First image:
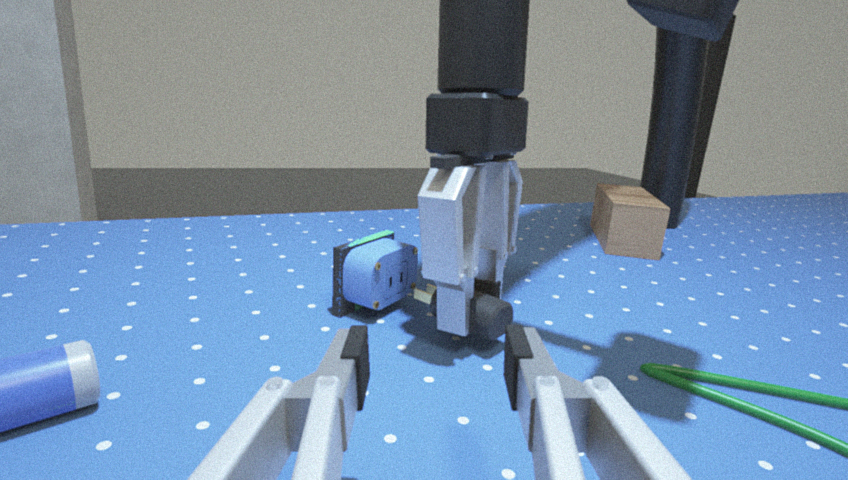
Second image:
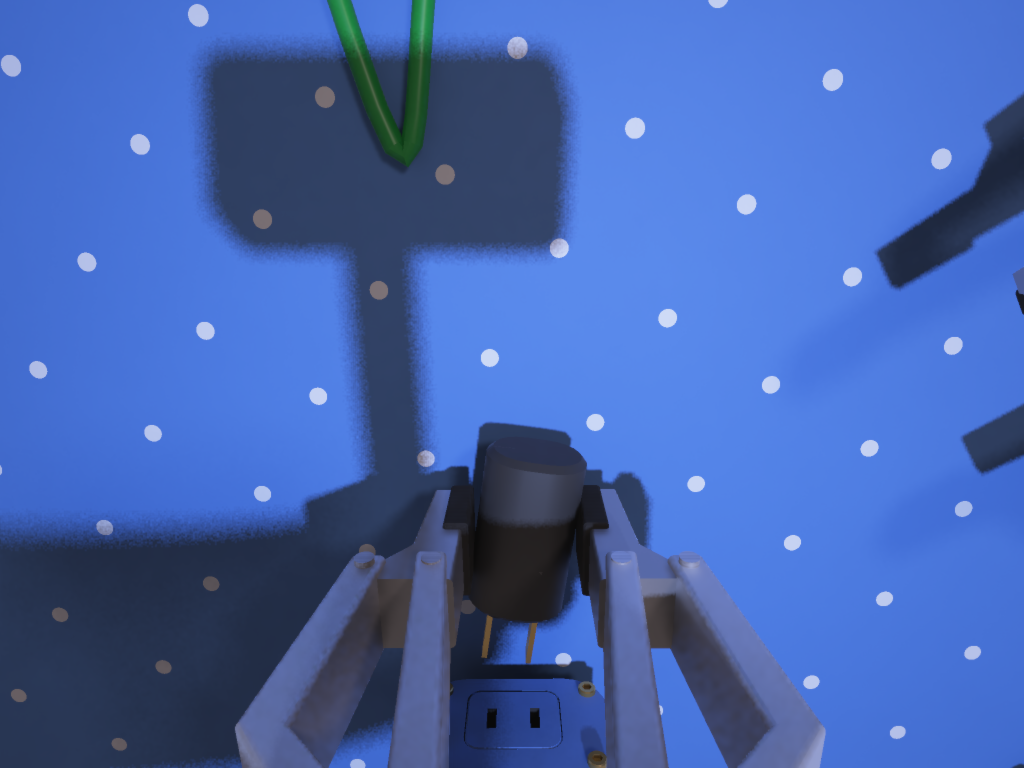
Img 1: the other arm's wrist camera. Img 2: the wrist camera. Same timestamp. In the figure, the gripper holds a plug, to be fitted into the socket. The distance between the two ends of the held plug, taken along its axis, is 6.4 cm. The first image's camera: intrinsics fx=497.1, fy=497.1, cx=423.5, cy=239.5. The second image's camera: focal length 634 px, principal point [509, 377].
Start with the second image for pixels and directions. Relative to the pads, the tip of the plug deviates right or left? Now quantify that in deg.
8° left

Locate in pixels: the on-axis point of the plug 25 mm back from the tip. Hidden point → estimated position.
[517, 578]

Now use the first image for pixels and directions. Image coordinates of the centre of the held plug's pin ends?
[420, 290]

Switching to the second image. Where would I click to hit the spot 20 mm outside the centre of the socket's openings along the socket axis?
[512, 659]

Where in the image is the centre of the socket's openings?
[513, 718]

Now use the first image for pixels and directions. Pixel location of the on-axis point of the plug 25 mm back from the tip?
[450, 301]

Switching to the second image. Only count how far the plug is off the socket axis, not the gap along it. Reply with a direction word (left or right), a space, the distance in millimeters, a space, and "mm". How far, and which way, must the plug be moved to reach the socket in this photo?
right 2 mm

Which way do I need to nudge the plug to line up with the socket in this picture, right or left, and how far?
Right, 2 mm

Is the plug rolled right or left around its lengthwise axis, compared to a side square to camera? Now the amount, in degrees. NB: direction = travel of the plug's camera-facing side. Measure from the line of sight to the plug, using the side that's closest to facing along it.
4° right

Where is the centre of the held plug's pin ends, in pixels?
[506, 654]

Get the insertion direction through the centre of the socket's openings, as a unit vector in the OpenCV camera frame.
[0.01, 0.97, 0.24]

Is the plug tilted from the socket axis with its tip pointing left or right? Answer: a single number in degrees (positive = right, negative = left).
-8

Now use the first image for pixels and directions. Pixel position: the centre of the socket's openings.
[396, 279]

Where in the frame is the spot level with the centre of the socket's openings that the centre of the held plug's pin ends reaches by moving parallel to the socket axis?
[397, 283]

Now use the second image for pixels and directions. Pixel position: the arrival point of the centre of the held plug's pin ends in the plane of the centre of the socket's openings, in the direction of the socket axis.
[507, 709]

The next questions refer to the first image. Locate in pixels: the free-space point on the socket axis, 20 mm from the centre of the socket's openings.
[420, 286]

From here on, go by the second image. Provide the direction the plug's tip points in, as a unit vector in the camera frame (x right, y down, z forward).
[-0.13, 0.96, 0.25]

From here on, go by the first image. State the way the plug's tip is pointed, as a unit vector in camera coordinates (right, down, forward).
[-0.76, -0.23, 0.61]

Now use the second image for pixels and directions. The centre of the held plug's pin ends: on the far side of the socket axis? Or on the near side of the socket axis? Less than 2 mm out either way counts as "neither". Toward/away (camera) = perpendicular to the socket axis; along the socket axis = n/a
Far side
